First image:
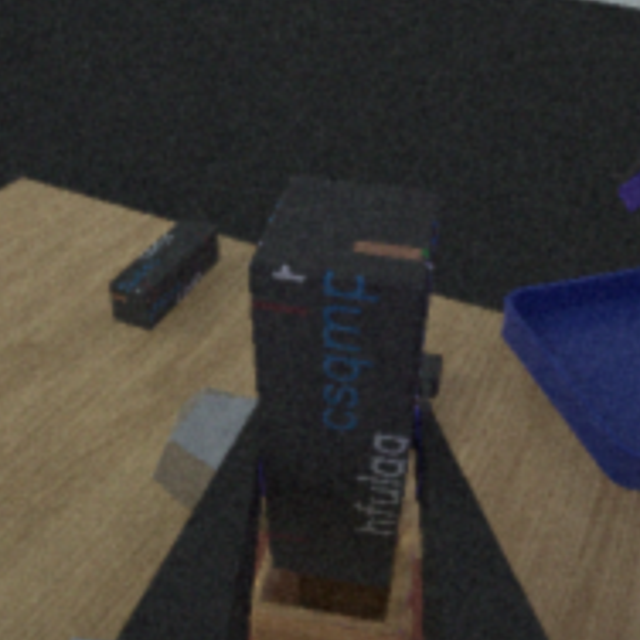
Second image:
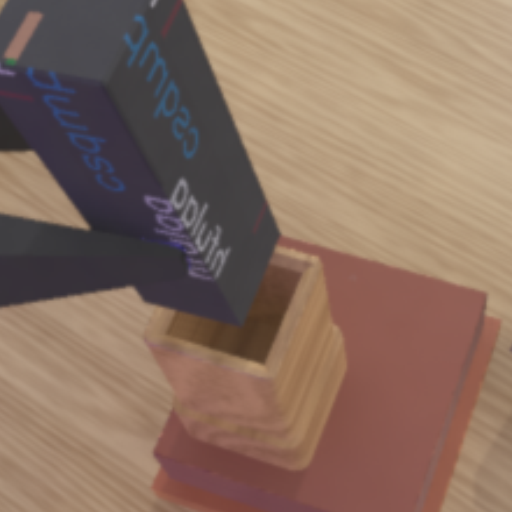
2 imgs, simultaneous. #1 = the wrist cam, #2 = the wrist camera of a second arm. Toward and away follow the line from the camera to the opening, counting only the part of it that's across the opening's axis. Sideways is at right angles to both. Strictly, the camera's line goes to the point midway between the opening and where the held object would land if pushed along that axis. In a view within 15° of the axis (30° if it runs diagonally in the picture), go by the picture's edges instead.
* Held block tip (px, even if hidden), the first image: x=340, y=532
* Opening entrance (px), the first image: x=338, y=562
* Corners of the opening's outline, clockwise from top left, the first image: x=297, y=512, x=402, y=529, x=385, y=617, x=269, y=596
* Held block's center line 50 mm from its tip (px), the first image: x=347, y=346
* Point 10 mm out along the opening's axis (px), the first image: x=340, y=533
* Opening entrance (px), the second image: x=232, y=299
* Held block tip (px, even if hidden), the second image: x=213, y=269
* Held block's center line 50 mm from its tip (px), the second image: x=124, y=111
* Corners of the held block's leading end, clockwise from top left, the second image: x=188, y=217, x=278, y=237, x=241, y=325, x=148, y=302
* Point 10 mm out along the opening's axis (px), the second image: x=224, y=276
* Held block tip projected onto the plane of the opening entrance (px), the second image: x=224, y=298
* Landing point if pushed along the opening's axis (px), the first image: x=338, y=570
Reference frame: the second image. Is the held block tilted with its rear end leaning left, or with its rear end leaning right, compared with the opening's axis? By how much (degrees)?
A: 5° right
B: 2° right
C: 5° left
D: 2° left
C
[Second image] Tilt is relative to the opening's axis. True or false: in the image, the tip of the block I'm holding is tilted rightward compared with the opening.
True
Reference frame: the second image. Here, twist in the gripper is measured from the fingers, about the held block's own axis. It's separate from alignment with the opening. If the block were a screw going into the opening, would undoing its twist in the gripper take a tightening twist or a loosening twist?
It would take a loosening twist of 9 degrees.
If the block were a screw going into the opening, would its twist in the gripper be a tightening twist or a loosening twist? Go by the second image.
It would be a tightening twist of 9 degrees.
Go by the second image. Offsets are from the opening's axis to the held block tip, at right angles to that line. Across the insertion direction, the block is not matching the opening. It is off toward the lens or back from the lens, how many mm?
Back from the lens, 0.9 mm.
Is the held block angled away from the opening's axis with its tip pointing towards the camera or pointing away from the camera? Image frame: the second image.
Towards
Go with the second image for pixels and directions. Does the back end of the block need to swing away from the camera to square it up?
No
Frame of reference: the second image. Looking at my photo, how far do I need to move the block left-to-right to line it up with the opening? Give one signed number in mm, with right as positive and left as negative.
+1.6 mm
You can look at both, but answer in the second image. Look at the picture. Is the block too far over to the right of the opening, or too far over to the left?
left
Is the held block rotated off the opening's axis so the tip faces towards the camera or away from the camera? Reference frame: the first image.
Away
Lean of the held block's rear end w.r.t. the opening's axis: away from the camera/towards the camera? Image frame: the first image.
Towards
